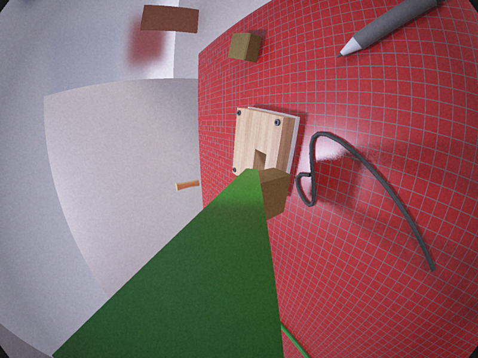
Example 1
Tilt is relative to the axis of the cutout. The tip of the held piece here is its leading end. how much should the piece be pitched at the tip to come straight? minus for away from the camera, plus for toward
+5.0°
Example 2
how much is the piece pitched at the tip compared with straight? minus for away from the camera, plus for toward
-5.0°
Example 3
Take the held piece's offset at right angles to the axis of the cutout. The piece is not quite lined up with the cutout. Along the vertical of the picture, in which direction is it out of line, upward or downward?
Downward
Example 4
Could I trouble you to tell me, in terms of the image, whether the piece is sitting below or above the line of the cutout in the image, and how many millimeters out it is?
Below, 23.1 mm
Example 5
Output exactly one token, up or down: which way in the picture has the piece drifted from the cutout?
down
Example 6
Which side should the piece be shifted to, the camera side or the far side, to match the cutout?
The far side, 34.6 mm.
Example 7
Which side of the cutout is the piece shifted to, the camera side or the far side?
The camera side, 34.6 mm.
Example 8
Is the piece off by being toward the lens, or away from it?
Toward the lens, 34.6 mm.
